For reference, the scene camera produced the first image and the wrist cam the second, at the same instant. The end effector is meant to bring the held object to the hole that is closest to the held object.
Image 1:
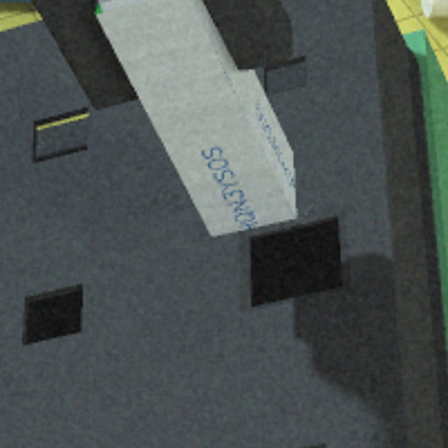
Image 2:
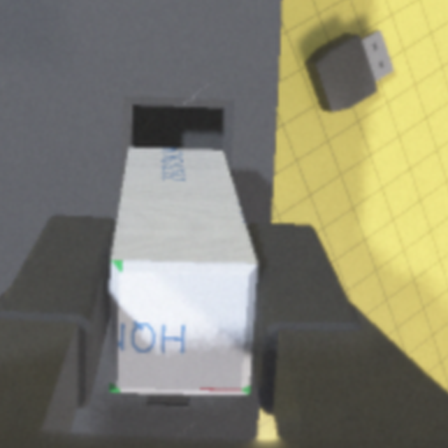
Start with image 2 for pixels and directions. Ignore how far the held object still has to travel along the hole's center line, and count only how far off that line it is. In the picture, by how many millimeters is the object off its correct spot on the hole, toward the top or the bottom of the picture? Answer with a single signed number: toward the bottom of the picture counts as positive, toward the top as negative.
+3.1 mm
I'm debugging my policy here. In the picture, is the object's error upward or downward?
Downward
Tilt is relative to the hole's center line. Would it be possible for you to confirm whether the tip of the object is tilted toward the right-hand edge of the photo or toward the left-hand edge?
It is tilted toward the left-hand edge.
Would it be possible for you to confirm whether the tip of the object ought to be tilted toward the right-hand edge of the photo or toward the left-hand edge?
It ought to be tilted toward the right-hand edge.
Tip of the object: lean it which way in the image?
Right
